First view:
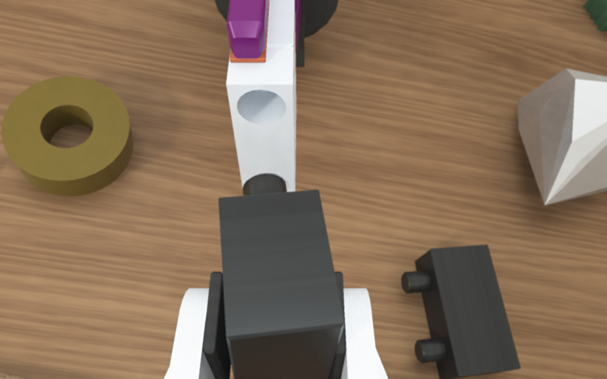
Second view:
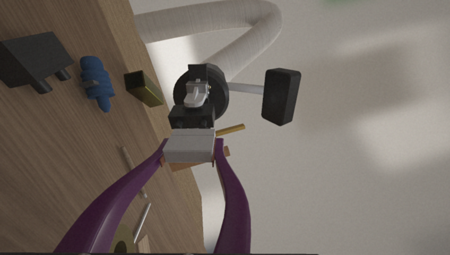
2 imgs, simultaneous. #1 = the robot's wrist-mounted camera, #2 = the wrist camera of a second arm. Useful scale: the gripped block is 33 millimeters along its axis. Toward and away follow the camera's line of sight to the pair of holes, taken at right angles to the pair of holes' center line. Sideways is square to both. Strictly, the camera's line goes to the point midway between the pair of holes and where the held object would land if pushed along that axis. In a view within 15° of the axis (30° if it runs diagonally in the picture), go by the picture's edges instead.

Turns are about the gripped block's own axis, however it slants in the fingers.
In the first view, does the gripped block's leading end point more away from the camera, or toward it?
Away

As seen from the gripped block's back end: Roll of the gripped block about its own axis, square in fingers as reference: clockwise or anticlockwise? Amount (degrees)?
Clockwise, 3°

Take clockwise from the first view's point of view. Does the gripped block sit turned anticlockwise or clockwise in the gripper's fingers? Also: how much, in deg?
Clockwise, 3°
